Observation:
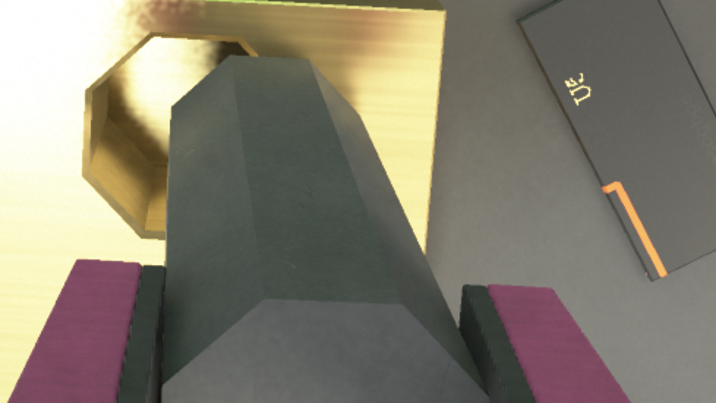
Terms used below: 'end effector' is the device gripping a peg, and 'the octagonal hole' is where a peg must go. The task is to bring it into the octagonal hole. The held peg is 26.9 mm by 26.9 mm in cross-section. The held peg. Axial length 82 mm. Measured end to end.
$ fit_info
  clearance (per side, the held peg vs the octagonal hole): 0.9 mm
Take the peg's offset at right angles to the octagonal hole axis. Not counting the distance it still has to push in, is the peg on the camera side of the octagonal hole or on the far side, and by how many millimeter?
On the far side, 1 mm.

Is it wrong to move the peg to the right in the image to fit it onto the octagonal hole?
Yes

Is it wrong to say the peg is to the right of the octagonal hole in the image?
No

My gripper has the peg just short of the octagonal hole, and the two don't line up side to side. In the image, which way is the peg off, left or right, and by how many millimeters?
Right, 10 mm

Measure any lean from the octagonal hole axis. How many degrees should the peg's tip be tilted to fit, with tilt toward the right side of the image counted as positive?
2°
